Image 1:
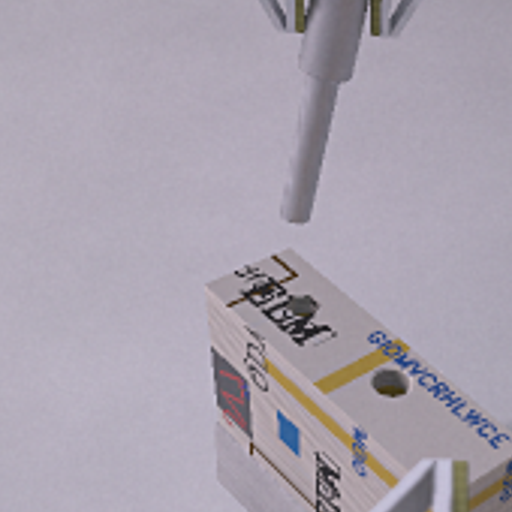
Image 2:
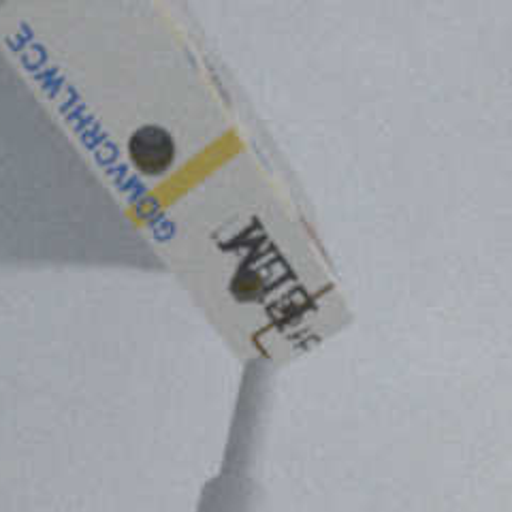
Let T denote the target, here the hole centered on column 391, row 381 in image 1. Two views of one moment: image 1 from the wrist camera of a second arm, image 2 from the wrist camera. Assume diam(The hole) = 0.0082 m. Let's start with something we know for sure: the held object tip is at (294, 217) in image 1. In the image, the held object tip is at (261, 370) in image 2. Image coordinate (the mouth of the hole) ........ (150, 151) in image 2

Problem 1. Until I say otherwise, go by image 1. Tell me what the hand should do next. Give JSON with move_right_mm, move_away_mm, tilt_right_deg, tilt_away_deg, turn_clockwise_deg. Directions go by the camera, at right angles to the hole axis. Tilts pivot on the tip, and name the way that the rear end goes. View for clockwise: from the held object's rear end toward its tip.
{"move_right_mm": 20.9, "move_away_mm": -32.3, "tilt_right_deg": -11, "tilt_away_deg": -10, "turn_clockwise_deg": 0}
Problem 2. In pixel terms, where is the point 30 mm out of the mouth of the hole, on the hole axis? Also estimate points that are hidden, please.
(399, 266)
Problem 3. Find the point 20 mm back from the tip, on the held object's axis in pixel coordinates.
(312, 129)
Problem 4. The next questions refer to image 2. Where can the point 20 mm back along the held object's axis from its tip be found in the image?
(246, 444)
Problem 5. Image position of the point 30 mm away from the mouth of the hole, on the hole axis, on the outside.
(147, 206)
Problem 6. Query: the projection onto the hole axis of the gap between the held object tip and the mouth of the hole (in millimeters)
17.2
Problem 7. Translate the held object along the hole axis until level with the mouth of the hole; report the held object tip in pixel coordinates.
(253, 328)
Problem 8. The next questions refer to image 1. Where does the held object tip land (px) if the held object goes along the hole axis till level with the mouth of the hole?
(296, 280)
